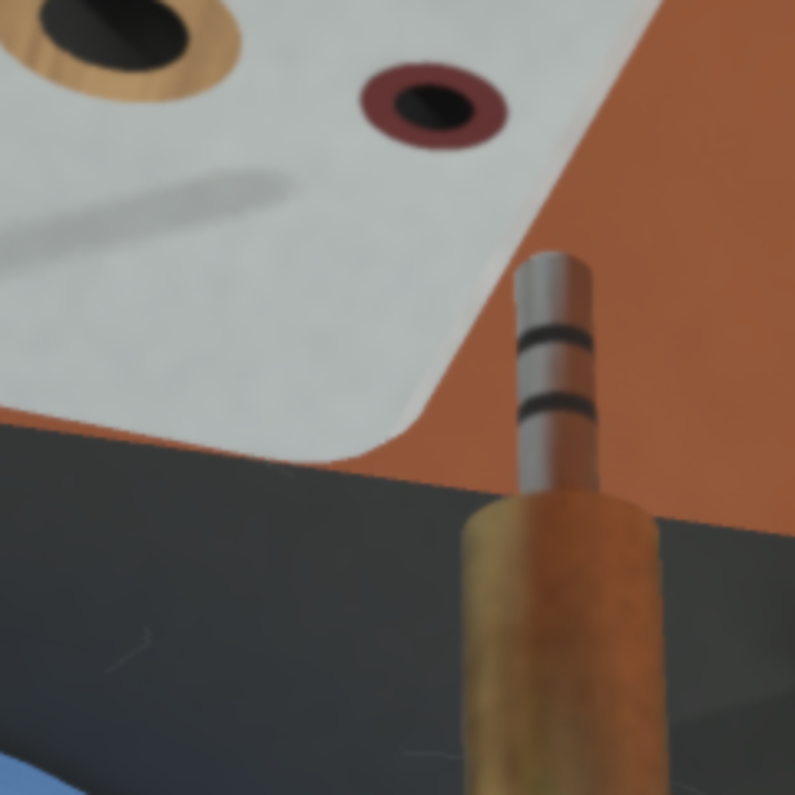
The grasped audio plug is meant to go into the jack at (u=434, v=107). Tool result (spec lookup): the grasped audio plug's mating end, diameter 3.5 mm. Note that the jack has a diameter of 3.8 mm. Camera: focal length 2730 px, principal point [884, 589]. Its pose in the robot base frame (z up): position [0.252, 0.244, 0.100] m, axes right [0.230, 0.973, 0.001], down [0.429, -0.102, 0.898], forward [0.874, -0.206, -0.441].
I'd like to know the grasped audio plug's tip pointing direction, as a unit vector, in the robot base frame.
[-0.02, -0.07, -1.00]
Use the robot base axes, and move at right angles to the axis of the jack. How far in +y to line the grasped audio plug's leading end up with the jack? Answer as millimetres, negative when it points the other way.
-5.7
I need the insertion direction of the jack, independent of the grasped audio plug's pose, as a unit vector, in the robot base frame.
[0.00, 0.00, -1.00]
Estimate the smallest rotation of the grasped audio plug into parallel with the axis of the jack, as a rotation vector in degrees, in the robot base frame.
[4, -1, 0]
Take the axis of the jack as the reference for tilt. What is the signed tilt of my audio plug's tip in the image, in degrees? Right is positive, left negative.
-4°
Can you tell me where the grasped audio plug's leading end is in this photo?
[553, 265]
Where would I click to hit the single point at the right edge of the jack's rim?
[475, 111]
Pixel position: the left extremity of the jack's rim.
[393, 103]
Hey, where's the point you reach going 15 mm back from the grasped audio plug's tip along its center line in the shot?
[560, 557]
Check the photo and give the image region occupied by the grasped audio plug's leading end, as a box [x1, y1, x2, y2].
[527, 251, 580, 280]
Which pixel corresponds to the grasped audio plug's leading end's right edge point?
[580, 266]
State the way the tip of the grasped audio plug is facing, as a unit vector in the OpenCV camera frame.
[-0.07, -0.90, 0.44]
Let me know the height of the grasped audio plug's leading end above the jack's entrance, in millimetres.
8.6
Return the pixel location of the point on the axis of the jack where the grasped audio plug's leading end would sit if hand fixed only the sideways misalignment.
[420, 260]
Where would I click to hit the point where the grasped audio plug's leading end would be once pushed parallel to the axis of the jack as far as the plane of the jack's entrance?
[563, 112]
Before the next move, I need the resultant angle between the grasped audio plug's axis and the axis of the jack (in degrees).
4
